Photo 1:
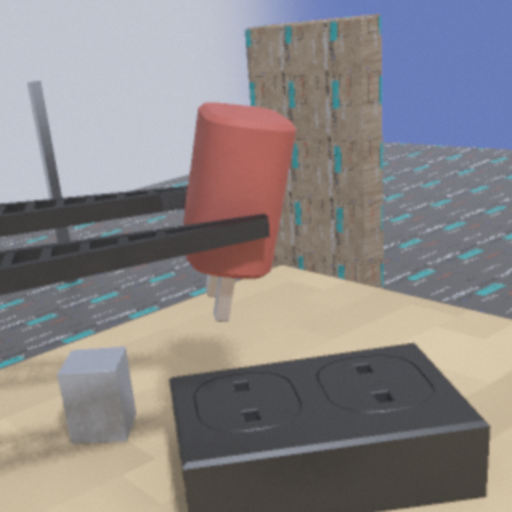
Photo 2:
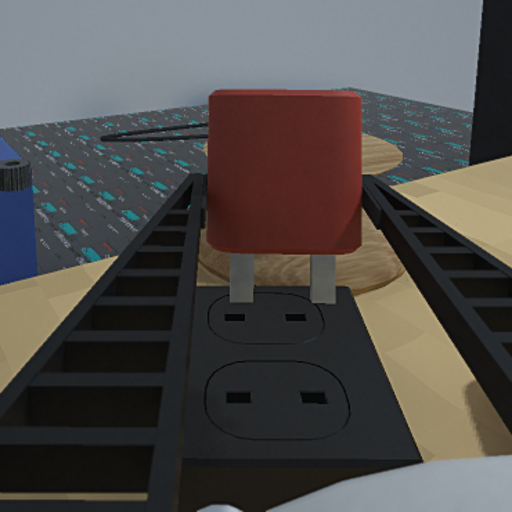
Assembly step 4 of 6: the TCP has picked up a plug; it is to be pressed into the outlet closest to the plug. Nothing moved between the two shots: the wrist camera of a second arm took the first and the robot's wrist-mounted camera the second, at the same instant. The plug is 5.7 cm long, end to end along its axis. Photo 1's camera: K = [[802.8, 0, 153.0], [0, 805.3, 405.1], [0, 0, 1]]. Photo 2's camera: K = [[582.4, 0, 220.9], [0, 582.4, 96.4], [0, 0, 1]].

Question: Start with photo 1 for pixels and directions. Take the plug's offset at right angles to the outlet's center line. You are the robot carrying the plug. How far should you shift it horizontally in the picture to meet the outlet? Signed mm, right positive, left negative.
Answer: +6 mm
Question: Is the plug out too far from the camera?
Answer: No
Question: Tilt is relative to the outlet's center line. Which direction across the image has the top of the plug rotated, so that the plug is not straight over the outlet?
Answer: Right
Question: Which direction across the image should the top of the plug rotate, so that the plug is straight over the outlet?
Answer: Left
